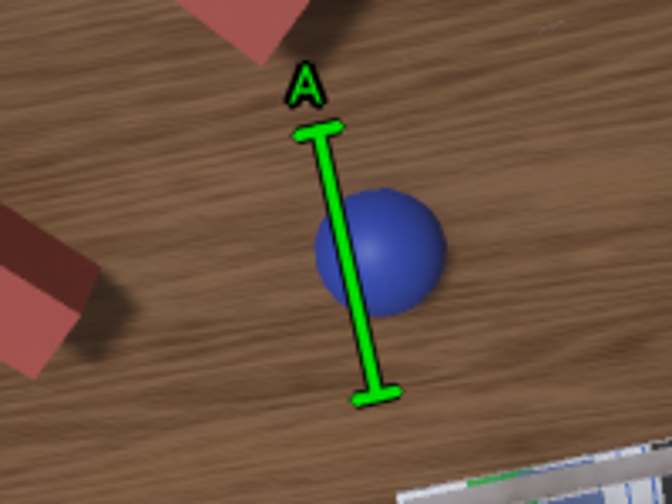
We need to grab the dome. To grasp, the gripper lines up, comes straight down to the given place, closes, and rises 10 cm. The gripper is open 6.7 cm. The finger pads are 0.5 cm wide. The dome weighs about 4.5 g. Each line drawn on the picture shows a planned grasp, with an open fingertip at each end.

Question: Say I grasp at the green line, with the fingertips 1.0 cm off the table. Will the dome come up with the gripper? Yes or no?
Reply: No
